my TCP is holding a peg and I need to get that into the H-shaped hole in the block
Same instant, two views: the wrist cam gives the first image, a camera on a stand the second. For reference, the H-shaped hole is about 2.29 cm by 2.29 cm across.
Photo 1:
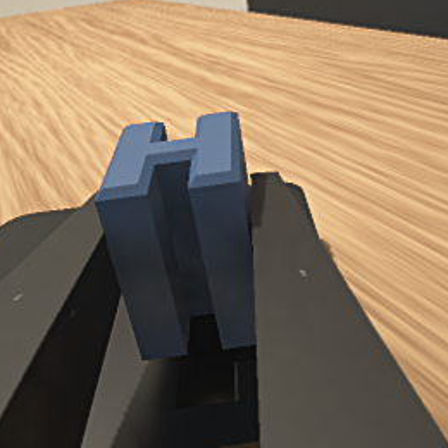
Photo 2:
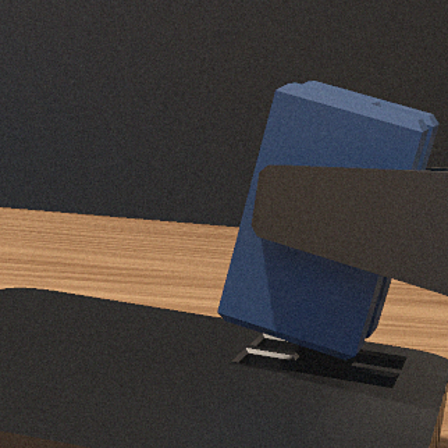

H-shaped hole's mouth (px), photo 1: (243, 340)
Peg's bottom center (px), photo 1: (208, 305)
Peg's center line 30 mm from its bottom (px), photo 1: (178, 170)
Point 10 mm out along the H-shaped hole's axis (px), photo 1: (237, 293)
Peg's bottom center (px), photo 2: (298, 327)
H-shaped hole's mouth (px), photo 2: (323, 358)
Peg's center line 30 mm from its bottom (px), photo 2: (353, 131)
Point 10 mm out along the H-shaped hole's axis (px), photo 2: (332, 295)
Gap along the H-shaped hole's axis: 5.3 mm
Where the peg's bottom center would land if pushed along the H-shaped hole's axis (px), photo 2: (293, 362)
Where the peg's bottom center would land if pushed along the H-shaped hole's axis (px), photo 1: (211, 329)
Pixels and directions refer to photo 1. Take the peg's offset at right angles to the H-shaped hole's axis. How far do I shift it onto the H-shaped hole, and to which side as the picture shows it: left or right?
5.5 mm to the right
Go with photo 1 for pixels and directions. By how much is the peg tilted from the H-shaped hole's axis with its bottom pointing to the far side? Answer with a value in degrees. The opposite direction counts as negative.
8
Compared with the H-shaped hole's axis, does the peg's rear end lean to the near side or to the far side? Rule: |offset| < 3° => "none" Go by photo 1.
Near side
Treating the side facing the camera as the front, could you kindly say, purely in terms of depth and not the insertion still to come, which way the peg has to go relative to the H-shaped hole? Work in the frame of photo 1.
Toward the front
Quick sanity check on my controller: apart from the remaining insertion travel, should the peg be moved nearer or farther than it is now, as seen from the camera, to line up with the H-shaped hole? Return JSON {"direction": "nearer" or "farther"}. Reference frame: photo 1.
{"direction": "nearer"}
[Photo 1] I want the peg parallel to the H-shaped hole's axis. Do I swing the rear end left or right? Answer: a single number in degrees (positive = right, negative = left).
3
